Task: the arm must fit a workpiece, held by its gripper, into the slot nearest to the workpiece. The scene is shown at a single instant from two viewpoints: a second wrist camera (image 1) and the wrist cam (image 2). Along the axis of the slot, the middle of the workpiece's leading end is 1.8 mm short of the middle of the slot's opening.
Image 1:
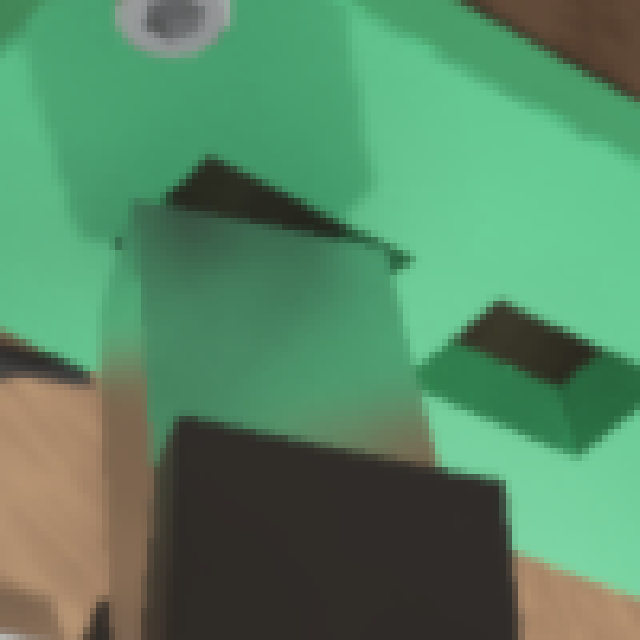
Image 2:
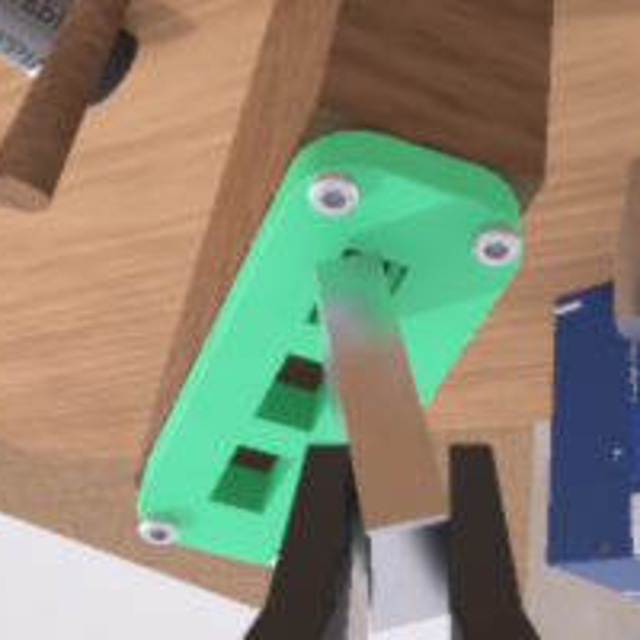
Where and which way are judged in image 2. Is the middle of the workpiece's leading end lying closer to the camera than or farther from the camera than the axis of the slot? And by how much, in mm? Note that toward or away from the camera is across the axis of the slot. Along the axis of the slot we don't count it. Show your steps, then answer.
Image 2: tip at (348, 298), slot at (356, 295)
Image 1: tip at (241, 280), slot at (264, 253)
Let g be the gap along the axis, d the offset away from image 2's camera, and s the offset to the right in image 2
s ≈ -1.1 mm
In image 2 it looks 0.5 mm out along the axis: 0.77 g + 0.63 d = 0.5
In image 1 it looks -1.7 mm across the axis (right is positive): 0.88 d + 0.47 s = -1.7
Solving: g = 1.7 mm, d = -1.3 mm
So: Closer, 1.3 mm
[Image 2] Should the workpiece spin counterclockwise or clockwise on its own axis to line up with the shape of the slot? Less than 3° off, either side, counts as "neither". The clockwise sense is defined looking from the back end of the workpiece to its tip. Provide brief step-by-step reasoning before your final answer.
Across its tip, its midline runs from (320, 304) to (376, 293)
Matched to the slot, that would run from (322, 295) to (374, 302)
So it's rolled about 23° counterclockwise
So: Clockwise
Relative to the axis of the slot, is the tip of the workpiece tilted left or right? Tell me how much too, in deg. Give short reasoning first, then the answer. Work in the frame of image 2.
Tip at (348, 298)
30 mm back along its center line: (391, 491)
If it were straight, that would be at (329, 514)
The difference has a component of 59.3 px right
At about 8.56 px/mm, that's 59.3 / 8.56 = 6.9 mm
Its back end leans asin(6.9 / 30) = 13° that way, so its tip points left
So: Left, 13°
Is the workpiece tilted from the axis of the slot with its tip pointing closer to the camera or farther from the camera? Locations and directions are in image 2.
Farther
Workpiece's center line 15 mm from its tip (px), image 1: (259, 412)
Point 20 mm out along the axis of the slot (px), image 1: (302, 492)
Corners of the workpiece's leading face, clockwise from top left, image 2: (317, 262), (375, 252), (378, 333), (322, 344)
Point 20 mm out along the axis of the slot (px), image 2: (346, 426)
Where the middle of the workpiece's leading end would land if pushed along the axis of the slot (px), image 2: (349, 288)
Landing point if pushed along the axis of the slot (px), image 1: (238, 260)
